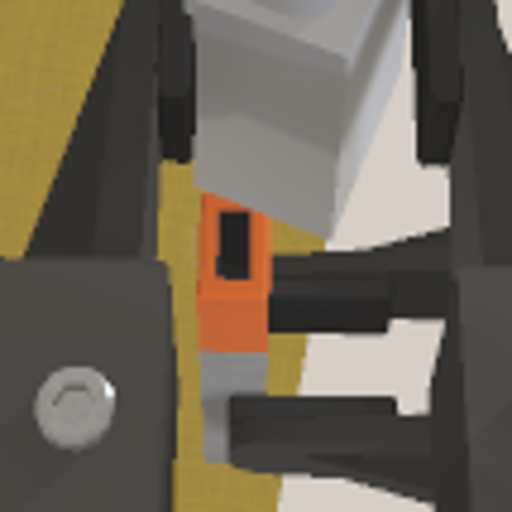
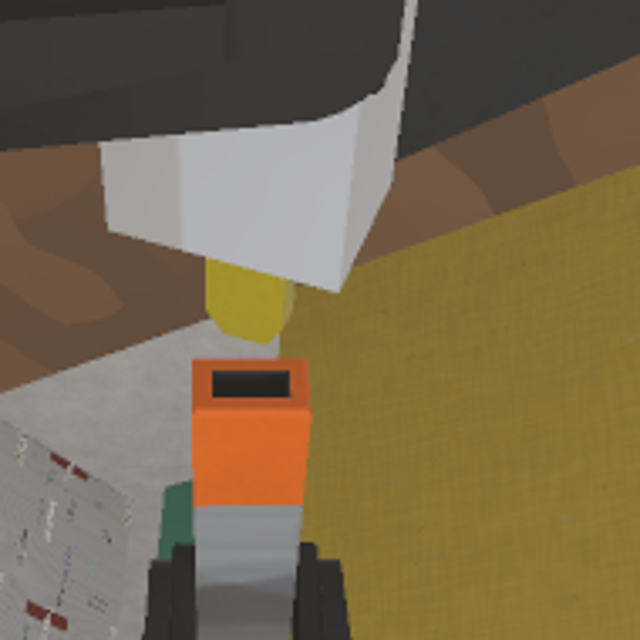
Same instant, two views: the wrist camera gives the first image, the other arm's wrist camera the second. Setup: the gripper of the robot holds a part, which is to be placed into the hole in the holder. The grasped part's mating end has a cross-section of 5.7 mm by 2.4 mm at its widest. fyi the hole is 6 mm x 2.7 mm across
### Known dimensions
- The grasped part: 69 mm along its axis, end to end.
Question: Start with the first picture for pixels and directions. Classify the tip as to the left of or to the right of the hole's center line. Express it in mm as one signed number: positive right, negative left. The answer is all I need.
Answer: +5.2

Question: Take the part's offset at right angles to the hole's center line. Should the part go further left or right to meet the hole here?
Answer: left

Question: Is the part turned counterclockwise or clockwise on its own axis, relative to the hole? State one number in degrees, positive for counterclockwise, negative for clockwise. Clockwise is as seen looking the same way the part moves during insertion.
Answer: -22.0

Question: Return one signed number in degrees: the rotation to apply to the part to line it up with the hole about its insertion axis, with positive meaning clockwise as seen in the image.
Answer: -22.0
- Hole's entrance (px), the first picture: (234, 243)
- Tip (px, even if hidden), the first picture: (296, 194)
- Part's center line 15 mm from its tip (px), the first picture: (301, 107)
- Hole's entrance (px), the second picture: (250, 383)
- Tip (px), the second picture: (248, 333)
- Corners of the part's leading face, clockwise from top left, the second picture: (230, 321), (272, 333), (266, 346), (224, 333)
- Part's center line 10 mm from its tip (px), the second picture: (251, 226)
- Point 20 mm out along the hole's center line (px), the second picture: (257, 189)
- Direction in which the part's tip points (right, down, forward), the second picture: [-0.01, 0.64, 0.77]
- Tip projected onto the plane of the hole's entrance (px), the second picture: (245, 432)
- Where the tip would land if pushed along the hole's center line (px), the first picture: (293, 250)

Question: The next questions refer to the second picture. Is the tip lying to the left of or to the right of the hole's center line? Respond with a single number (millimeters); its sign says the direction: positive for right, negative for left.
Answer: -0.3
